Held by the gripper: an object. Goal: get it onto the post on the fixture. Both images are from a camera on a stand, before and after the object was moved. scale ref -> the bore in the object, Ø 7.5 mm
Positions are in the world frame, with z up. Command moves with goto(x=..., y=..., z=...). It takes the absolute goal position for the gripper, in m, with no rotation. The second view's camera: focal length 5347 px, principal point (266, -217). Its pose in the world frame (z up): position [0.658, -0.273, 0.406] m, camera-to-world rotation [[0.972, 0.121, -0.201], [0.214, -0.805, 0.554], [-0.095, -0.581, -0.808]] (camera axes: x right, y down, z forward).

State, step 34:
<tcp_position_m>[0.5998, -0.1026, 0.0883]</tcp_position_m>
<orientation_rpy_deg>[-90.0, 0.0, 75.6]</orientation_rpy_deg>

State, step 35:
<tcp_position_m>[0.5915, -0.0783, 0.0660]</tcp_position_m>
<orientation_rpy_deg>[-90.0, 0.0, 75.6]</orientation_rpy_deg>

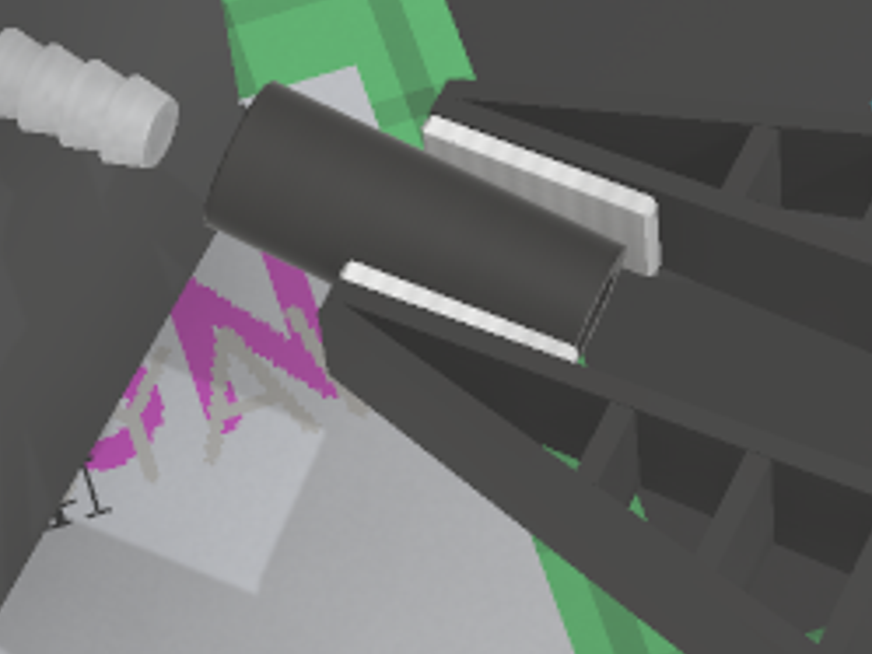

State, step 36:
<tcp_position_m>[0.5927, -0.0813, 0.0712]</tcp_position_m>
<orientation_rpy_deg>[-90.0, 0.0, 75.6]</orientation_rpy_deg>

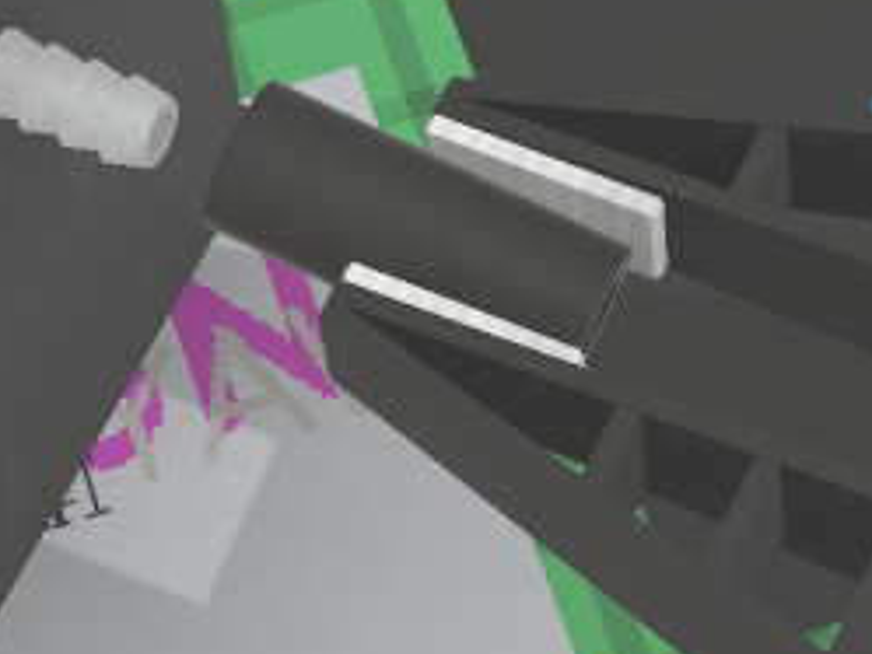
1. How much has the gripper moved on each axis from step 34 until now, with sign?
[-0.0071, 0.0213, -0.0171]

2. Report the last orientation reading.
[-90.0, 0.0, 75.6]

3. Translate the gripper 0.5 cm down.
goto(x=0.5927, y=-0.0813, z=0.0662)
